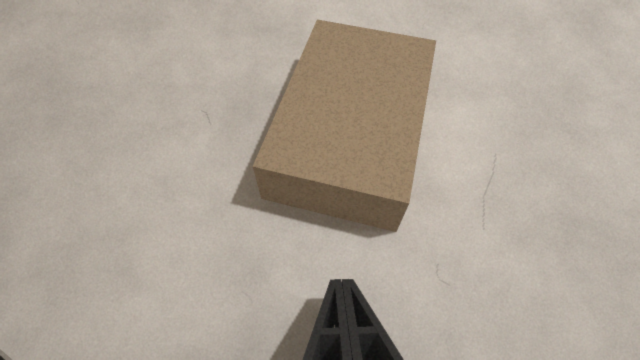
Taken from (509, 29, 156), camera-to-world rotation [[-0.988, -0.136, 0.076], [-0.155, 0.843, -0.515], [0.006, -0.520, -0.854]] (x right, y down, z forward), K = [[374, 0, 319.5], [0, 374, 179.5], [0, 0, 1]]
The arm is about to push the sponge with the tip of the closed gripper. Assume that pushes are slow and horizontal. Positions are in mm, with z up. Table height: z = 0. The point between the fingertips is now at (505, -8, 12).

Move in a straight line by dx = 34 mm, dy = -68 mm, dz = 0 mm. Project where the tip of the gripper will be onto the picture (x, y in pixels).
(289, 143)

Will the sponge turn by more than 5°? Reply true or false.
true
